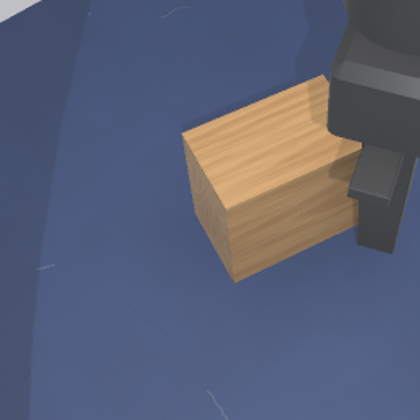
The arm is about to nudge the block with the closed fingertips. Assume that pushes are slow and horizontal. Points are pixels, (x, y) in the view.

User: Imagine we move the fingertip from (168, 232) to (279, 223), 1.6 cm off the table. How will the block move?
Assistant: It slides, and turns counterclockwise by about 20° (seen from above).
